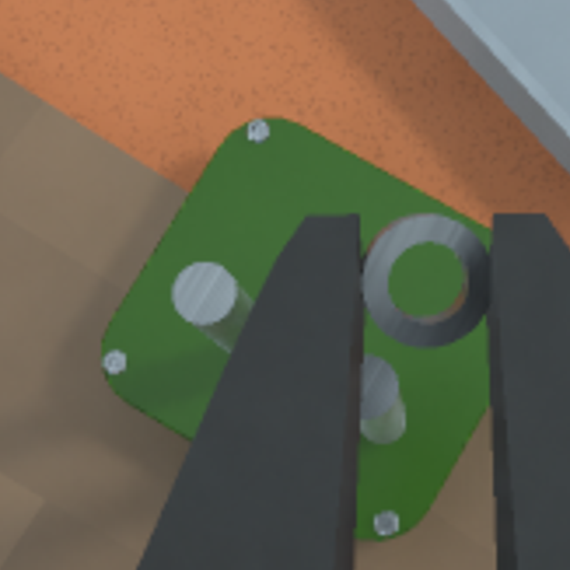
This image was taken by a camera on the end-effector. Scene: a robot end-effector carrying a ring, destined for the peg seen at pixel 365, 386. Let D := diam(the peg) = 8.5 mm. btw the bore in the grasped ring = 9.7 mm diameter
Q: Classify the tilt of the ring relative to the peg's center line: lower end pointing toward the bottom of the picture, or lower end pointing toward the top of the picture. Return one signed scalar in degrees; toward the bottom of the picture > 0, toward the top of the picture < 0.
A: -18.9

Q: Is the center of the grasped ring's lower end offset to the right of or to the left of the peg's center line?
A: Right

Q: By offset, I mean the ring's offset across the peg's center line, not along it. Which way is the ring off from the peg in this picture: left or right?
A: right

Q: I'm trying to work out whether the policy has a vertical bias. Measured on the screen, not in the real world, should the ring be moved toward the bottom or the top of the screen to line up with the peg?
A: Bottom

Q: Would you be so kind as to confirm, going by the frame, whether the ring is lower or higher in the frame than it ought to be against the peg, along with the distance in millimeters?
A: Higher, 12.2 mm
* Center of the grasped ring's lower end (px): (423, 277)
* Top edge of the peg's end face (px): (365, 354)
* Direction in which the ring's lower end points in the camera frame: [-0.09, -0.17, 0.98]

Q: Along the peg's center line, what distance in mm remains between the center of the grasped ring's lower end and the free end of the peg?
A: Unclear from nearly end-on: probably 2 to 18 mm. A side view would help.
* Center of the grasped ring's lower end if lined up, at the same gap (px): (361, 377)
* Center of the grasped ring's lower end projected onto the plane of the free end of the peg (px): (423, 294)
